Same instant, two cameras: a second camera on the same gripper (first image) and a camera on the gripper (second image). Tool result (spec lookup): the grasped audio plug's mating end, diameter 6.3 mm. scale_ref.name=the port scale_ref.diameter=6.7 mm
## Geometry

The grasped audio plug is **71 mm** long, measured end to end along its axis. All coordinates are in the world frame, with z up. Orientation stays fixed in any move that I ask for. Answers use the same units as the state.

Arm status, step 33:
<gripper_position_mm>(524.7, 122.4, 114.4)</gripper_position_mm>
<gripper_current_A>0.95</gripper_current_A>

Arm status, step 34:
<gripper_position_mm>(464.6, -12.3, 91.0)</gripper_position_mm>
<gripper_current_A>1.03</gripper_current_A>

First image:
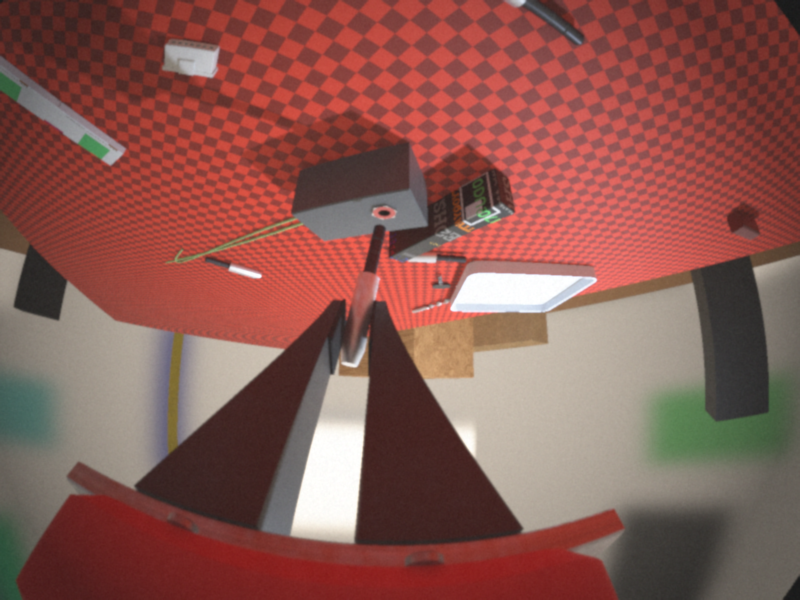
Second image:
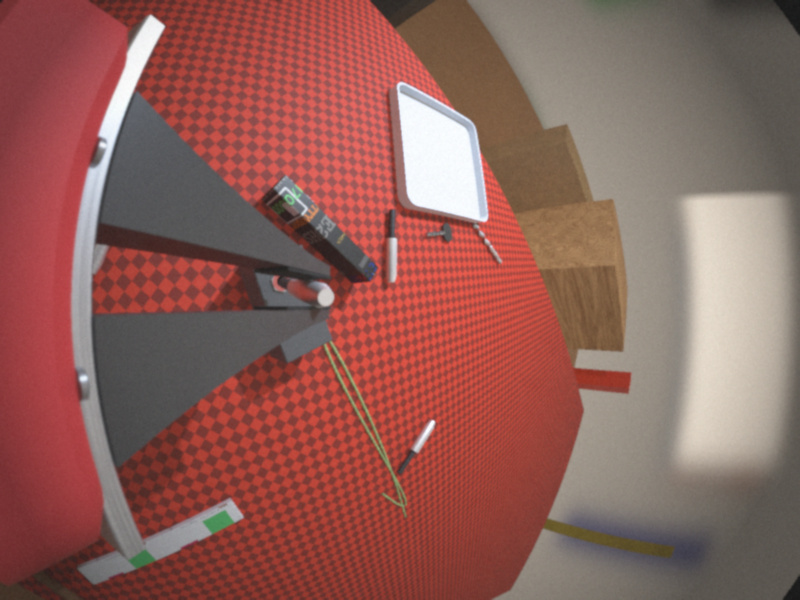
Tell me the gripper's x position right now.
464.6

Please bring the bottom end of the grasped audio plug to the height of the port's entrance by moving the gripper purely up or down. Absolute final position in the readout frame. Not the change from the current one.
(464.6, -12.3, 80.7)
